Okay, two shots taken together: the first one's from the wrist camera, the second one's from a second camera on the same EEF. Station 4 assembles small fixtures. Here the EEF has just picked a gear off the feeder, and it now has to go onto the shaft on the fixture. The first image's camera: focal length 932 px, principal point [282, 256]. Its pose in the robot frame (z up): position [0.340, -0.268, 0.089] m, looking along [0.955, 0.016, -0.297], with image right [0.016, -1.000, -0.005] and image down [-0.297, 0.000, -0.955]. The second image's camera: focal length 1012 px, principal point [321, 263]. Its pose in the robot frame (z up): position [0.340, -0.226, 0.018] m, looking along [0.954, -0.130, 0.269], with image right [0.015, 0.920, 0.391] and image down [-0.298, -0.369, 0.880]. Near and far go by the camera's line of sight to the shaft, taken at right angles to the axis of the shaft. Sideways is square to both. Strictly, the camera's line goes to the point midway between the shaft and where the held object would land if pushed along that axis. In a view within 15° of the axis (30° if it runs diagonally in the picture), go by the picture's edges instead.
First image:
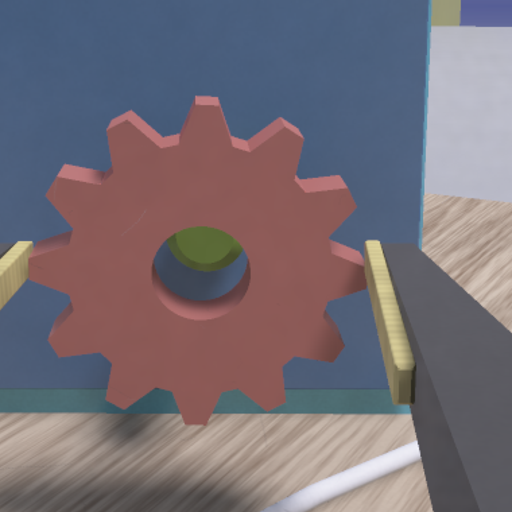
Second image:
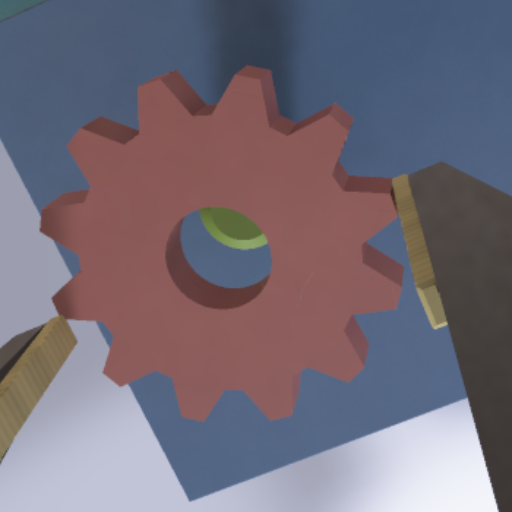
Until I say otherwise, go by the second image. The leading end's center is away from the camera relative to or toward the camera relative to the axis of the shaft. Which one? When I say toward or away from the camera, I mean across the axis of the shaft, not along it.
Away
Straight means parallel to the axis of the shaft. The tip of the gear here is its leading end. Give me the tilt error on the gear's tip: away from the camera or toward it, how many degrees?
Toward the camera, 3.7°
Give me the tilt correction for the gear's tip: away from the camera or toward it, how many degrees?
Away from the camera, 3.7°
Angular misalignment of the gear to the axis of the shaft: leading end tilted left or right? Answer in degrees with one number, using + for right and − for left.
4.8
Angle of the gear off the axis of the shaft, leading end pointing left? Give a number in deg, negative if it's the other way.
-4.8
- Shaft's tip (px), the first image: [205, 235]
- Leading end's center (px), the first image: [200, 256]
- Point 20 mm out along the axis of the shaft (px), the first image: [191, 274]
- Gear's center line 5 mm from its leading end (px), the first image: [201, 267]
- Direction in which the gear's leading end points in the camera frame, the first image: [-0.09, -0.31, 0.95]
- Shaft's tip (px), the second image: [242, 209]
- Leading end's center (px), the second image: [230, 240]
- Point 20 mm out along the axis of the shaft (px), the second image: [228, 247]
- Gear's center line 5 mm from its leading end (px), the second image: [223, 251]
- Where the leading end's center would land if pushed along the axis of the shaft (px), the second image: [239, 215]
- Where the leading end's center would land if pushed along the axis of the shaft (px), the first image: [209, 232]
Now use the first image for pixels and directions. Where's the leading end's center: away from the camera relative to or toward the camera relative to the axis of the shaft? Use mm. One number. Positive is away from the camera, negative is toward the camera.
-0.9
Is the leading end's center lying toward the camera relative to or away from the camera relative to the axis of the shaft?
Toward
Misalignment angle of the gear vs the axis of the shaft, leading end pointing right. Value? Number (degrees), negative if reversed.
-5.9
